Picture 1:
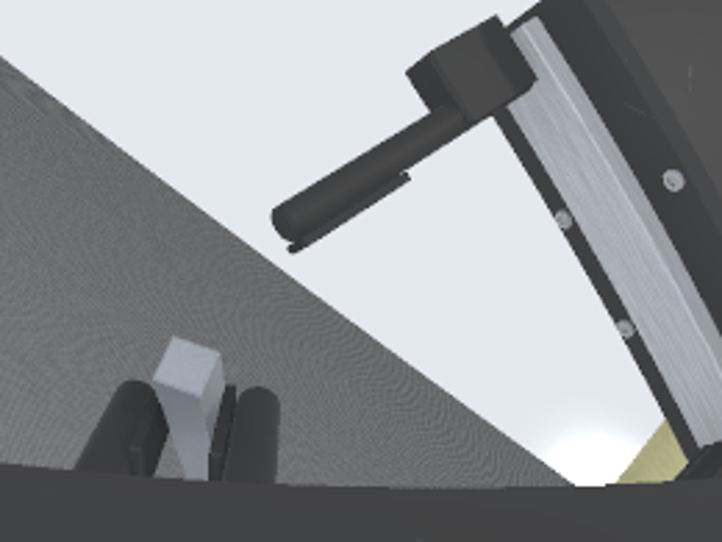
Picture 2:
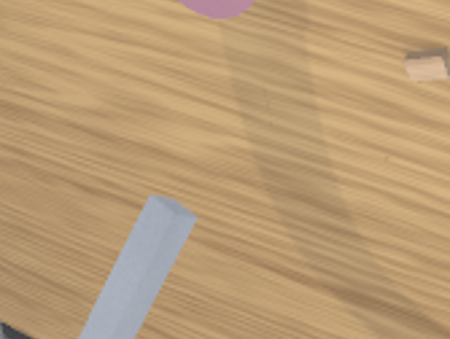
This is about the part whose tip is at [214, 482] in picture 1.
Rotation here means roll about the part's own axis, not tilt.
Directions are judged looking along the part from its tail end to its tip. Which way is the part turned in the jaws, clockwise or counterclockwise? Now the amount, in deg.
Clockwise, 18°

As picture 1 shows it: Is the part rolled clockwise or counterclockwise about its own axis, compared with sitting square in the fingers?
Clockwise

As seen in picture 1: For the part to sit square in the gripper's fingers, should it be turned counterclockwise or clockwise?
Counterclockwise

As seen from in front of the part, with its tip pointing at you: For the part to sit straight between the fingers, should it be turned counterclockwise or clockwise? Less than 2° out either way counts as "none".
Clockwise

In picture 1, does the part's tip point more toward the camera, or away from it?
Away
